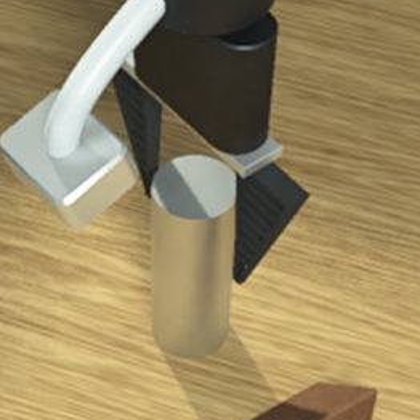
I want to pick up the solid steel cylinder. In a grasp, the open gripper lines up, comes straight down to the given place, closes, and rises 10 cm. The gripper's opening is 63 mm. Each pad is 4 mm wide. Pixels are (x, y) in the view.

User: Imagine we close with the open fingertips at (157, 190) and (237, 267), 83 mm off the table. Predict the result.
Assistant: It's held firmly, and lifts cleanly.
